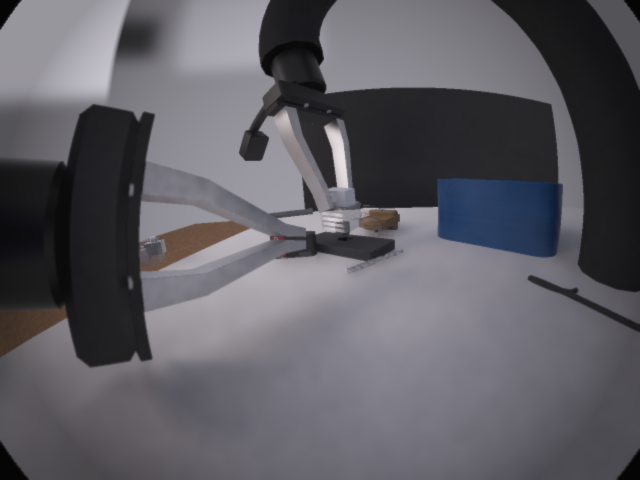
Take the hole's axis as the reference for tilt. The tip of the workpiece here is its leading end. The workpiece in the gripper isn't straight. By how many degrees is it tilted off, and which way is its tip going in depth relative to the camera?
8°, tip away from the camera

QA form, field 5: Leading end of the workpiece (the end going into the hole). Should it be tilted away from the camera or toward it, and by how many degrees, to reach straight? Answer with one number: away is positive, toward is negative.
-8°

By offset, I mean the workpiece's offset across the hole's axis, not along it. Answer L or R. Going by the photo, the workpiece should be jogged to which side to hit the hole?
R

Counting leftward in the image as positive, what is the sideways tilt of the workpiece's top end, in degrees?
3°

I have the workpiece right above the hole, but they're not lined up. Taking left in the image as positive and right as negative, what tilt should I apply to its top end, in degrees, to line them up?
-3°

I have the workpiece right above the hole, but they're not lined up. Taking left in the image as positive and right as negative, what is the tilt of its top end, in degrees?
3°
